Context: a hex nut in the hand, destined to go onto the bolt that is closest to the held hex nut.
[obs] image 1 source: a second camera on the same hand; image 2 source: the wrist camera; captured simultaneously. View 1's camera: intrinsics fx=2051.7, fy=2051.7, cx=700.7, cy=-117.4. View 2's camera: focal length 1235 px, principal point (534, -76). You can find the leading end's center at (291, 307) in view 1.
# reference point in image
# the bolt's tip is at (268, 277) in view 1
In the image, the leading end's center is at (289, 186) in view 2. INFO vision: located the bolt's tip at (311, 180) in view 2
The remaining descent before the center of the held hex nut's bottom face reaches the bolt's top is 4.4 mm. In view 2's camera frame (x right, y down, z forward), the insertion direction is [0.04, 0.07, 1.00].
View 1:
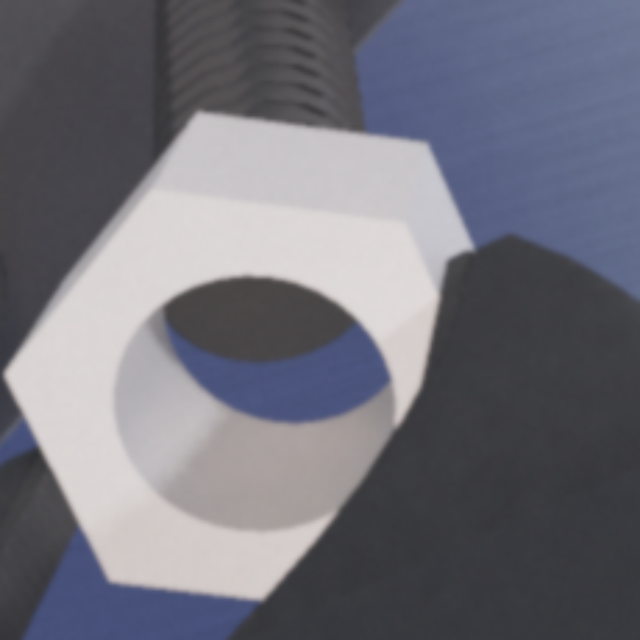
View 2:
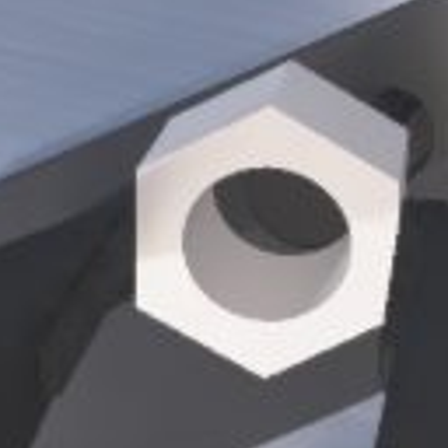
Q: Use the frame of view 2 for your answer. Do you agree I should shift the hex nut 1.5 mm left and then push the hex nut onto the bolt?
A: Not yet. That move goes the wrong way. Swing the hex nut's tail end 4° left and 17° toward the top of the picture, pivoting on its leading end. Shift the hex nut 1.5 mm right. Then slide it straight on.
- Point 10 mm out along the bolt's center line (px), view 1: (274, 374)
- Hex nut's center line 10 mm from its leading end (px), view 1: (265, 377)
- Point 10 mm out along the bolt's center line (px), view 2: (290, 193)
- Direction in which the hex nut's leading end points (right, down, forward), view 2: [-0.03, -0.23, 0.97]
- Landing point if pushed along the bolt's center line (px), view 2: (298, 180)
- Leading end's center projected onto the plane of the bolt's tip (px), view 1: (288, 267)

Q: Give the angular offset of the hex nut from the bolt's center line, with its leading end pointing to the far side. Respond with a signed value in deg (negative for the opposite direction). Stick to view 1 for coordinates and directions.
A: 14

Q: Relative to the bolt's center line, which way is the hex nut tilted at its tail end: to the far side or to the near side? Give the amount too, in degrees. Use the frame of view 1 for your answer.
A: 14° to the near side

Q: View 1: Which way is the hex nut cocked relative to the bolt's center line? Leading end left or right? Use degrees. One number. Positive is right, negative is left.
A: 11

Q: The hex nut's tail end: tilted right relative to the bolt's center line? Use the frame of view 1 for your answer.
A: No
